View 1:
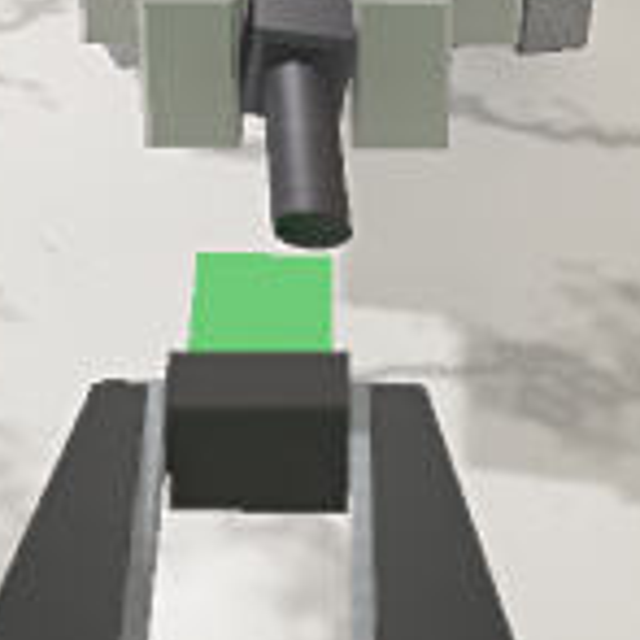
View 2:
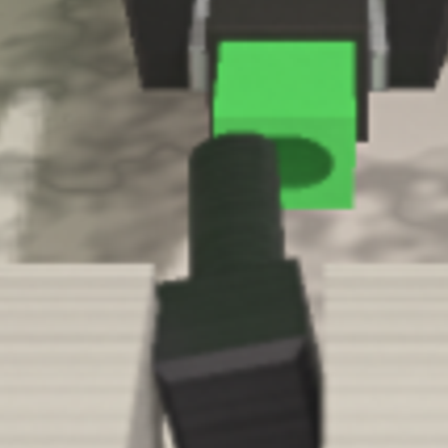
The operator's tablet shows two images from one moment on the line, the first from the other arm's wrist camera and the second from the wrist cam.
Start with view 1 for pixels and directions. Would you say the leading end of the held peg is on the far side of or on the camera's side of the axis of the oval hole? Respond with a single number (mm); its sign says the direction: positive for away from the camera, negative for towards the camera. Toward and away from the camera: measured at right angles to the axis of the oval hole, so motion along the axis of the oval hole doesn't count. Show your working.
View 1: leading end at (311, 230), oval hole at (265, 293)
View 2: leading end at (232, 155), oval hole at (284, 163)
Let g be the gap along the axis, d the offset away from view 1's camera, and s the offset to the right in view 1
s ≈ 4.2 mm
In view 1 it looks 6.2 mm out along the axis: 0.6 g - 0.8 d + 0.01 s = 6.2
In view 2 it looks -0.5 mm out along the axis: 0.47 g + 0.88 d + 0.08 s = -0.5
Solving: g = 5.3 mm, d = -3.8 mm
Answer: -3.8
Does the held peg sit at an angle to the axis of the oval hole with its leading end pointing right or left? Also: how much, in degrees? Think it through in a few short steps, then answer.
Leading end at (311, 230)
30 mm back along its center line: (297, 70)
If it were straight, that would be at (314, 70)
The difference has a component of 17.2 px left
At about 9.25 px/mm, that's 17.2 / 9.25 = 1.9 mm
Its back end leans asin(1.9 / 30) = 4° that way, so its leading end points right
Answer: 4 degrees right
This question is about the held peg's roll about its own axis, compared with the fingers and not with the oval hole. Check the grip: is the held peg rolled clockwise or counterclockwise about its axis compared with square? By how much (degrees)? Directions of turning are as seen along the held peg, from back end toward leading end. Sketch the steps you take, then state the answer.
Across its leading end, its midline runs from (272, 226) to (351, 235)
Square in the fingers, that would run from (271, 231) to (352, 229)
So it's rolled about 10° counterclockwise
Answer: 10 degrees counterclockwise
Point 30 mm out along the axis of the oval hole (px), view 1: (273, 124)
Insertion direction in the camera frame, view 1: [-0.01, 0.50, -0.87]
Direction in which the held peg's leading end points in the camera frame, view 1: [0.05, 0.50, -0.86]
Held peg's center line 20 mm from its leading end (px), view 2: (237, 273)
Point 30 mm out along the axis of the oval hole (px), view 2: (276, 345)
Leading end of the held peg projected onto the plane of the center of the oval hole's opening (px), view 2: (235, 127)
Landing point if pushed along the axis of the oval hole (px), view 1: (311, 263)
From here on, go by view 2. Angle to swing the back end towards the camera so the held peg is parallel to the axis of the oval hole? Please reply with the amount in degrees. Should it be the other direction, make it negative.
0
